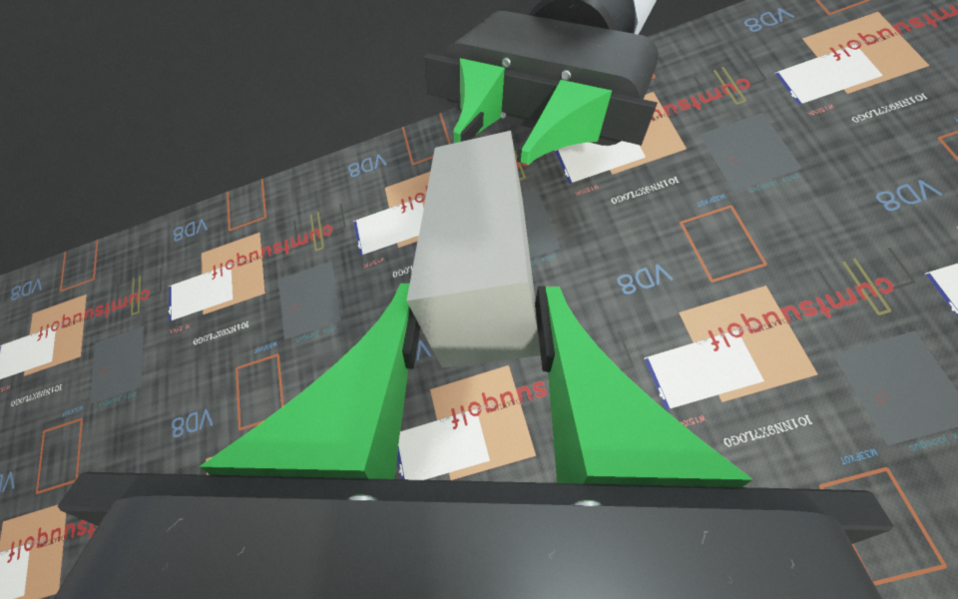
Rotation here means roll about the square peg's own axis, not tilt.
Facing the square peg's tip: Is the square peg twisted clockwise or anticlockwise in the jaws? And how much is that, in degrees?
13.8° clockwise
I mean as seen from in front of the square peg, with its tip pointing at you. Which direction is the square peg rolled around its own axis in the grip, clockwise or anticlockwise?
clockwise
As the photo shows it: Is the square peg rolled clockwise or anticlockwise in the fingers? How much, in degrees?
13.8° anticlockwise
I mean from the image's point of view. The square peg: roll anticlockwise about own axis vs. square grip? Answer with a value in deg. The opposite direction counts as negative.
13.8
